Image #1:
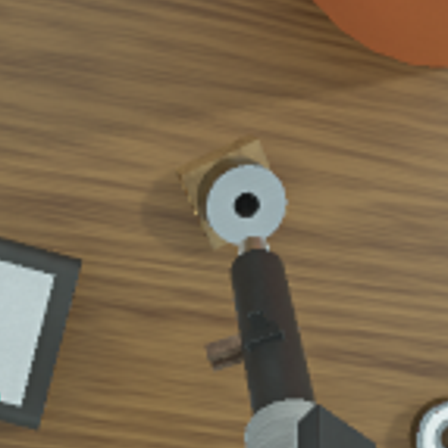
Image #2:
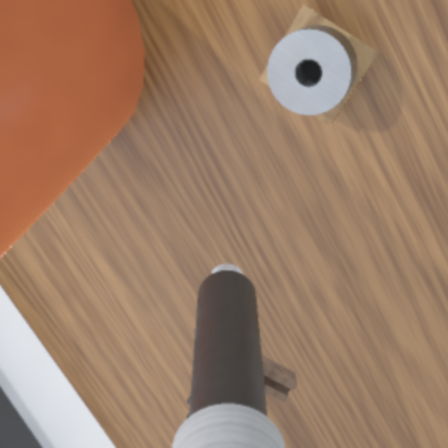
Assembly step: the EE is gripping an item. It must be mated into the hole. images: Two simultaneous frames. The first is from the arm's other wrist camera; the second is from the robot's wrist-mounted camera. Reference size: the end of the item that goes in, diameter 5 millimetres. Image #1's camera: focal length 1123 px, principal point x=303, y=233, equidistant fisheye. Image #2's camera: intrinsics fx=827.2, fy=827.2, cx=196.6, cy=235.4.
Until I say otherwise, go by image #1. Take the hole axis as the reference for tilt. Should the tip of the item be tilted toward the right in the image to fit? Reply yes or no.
no

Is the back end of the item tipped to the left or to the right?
left

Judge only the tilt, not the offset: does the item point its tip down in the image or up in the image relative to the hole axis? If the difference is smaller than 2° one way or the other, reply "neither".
up

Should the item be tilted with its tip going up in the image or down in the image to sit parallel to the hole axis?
down

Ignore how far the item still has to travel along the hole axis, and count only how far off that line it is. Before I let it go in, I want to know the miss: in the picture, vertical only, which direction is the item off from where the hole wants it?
Up

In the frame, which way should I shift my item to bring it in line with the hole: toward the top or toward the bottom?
bottom
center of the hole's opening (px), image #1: x=246, y=205
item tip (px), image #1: x=252, y=248
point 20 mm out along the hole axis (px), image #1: x=274, y=230
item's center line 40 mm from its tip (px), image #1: x=284, y=411
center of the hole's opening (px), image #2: x=308, y=72
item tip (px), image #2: x=226, y=278
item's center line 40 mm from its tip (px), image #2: x=228, y=428
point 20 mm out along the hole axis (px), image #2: x=286, y=89
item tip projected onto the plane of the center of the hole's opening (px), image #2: x=312, y=167
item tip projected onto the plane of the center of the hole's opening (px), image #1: x=168, y=160

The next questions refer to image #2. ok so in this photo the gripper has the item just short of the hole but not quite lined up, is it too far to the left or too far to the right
too far to the right

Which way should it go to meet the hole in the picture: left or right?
Left
